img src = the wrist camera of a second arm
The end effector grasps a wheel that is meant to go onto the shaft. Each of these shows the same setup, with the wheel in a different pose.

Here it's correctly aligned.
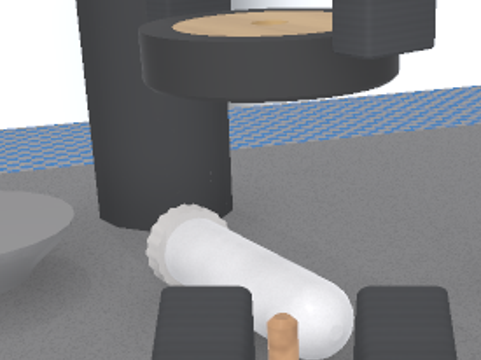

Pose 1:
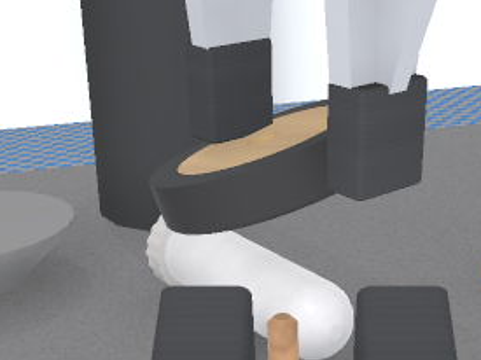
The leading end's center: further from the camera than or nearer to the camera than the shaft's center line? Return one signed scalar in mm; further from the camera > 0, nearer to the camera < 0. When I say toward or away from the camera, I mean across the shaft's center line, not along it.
2.0
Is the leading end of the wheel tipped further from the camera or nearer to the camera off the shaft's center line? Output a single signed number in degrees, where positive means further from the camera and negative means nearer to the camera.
-3
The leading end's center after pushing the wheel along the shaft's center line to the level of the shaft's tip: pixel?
(284, 312)
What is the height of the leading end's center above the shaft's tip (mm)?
25.4

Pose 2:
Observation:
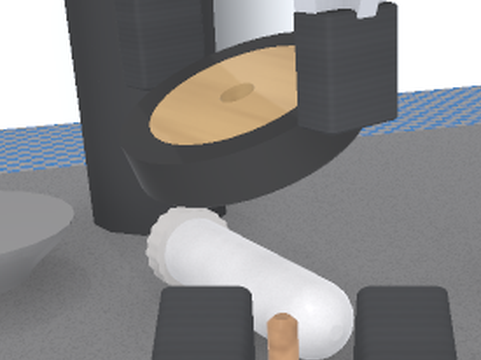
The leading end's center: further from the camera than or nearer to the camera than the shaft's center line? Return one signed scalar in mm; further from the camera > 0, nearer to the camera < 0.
1.2
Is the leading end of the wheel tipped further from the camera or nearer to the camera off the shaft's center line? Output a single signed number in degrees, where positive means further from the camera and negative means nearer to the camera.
13
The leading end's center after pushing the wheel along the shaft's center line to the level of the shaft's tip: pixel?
(264, 314)
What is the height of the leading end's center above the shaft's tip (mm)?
34.5

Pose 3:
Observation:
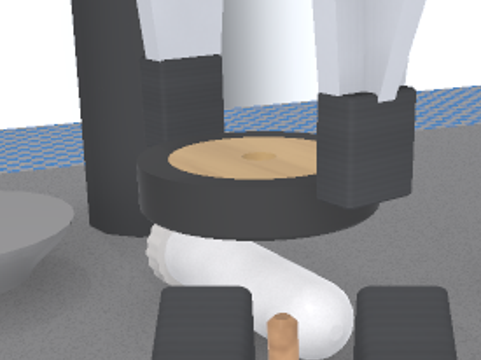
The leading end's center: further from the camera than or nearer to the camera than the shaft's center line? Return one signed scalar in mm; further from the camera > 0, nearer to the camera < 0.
1.1
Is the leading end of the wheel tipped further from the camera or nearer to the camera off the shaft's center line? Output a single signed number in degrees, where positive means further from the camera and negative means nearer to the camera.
-1
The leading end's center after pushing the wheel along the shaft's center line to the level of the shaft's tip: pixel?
(266, 314)
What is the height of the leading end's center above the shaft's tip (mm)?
22.1

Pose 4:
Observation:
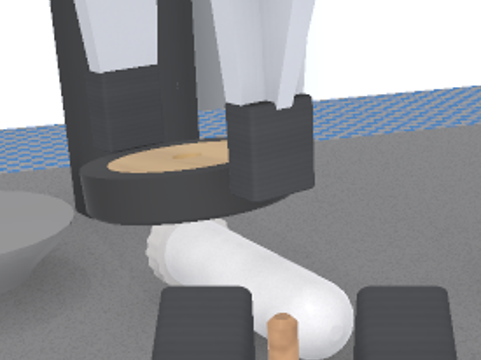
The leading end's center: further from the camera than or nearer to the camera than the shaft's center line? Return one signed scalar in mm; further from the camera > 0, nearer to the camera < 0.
25.0
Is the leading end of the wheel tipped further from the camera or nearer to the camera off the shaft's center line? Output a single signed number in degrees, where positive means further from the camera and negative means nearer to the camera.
-5
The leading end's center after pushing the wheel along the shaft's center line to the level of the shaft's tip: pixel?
(199, 274)
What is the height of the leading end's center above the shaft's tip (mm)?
16.8

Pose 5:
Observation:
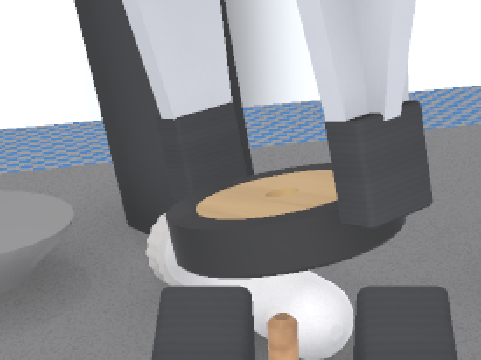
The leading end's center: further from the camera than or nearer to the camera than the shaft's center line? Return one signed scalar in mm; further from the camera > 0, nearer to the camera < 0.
2.2
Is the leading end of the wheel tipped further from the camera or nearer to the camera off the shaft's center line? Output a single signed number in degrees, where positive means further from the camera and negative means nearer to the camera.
-4
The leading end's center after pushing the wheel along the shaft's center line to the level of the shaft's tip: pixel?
(293, 311)
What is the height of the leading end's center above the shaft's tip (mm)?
14.8

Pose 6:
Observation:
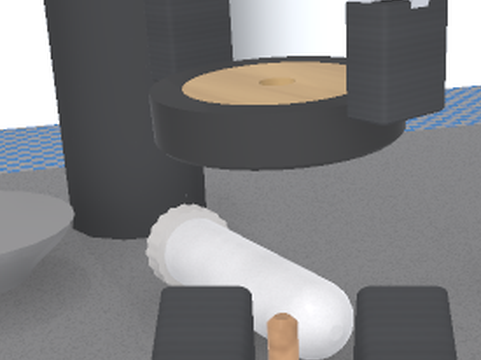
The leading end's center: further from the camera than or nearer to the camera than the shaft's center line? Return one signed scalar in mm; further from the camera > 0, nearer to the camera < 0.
-1.0
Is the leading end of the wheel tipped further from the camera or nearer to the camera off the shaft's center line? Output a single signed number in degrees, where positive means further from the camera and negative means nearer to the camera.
2
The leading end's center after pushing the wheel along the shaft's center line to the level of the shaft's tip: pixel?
(287, 318)
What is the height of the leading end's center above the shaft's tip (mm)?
35.6
